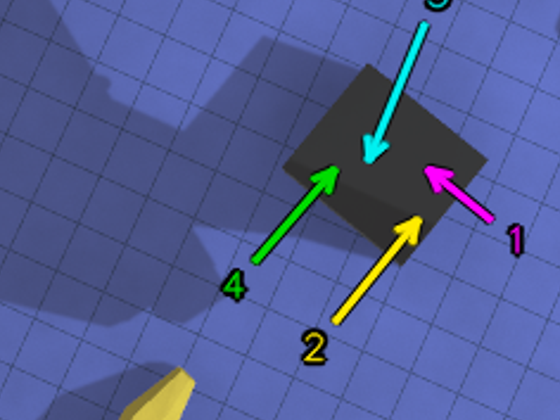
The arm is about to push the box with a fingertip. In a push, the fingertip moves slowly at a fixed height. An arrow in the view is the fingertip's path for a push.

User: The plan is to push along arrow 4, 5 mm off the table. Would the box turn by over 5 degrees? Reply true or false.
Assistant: true
